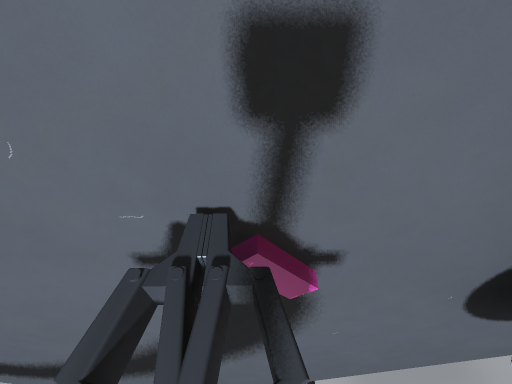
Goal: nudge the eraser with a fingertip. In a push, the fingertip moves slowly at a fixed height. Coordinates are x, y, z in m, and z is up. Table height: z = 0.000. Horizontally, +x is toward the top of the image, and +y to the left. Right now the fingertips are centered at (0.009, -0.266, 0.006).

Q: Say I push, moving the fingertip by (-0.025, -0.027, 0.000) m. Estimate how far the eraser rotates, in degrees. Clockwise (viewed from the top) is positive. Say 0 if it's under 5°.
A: 17

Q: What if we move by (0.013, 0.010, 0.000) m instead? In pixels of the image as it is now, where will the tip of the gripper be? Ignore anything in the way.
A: (185, 206)

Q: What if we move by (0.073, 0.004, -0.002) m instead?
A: (165, 51)
